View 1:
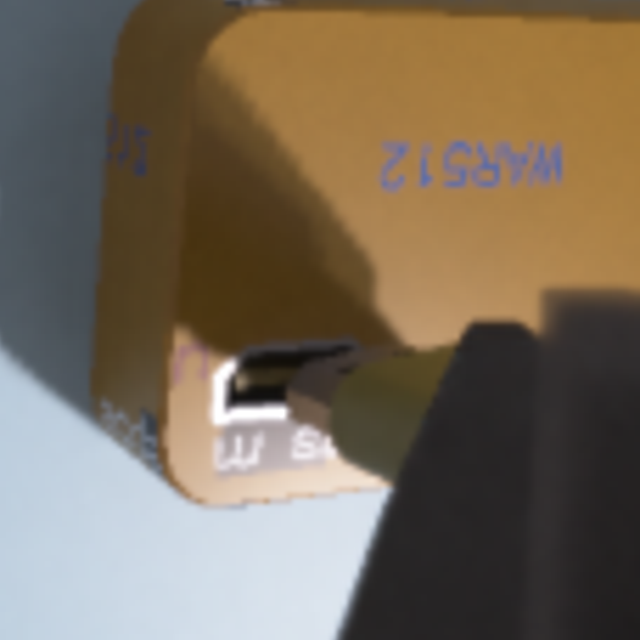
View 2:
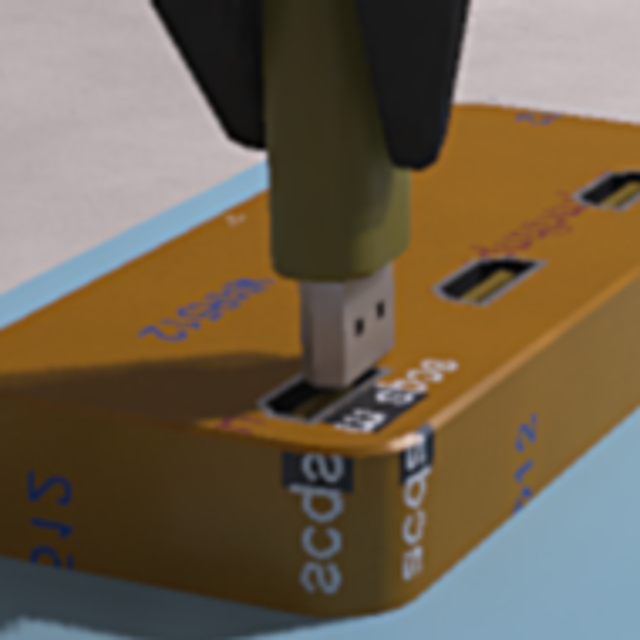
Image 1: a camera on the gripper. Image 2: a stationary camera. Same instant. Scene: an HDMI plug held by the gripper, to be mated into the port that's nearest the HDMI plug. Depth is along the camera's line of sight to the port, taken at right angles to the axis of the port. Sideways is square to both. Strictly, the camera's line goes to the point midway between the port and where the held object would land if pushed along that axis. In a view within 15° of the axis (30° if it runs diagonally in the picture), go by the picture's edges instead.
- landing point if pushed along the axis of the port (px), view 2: (345, 373)
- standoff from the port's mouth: 0.5 mm
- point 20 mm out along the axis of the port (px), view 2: (322, 149)
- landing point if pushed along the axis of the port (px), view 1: (348, 373)
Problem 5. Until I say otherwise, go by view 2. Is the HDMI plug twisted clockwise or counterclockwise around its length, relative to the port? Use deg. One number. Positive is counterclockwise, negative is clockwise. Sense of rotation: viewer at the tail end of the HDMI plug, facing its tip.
7.1
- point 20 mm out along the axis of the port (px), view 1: (425, 457)
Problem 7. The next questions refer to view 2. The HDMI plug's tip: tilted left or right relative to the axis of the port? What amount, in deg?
right, 2.7°
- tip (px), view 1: (351, 375)
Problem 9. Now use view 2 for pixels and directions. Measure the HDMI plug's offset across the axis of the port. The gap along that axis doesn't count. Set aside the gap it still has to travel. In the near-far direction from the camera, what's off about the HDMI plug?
It's too far from the camera.
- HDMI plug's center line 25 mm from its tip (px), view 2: (337, 62)
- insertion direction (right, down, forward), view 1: [-0.50, -0.30, 0.81]
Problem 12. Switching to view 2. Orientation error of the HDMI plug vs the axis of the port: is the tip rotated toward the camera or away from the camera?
toward
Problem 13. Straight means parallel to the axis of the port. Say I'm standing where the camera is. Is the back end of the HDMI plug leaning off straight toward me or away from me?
Away
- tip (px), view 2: (345, 367)
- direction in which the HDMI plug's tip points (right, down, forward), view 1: [-0.54, -0.23, 0.81]
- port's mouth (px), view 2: (319, 390)
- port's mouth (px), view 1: (298, 377)
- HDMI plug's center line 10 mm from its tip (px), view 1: (419, 403)
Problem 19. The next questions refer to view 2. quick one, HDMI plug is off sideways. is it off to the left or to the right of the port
to the right
